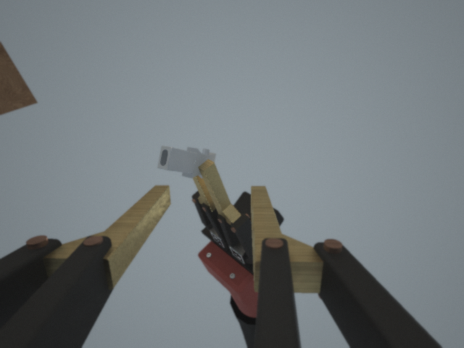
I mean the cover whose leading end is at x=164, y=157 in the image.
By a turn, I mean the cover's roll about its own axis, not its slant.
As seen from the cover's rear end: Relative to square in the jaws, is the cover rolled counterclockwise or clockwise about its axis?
Clockwise
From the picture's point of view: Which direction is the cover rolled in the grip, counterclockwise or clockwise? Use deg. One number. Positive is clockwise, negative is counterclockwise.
-13
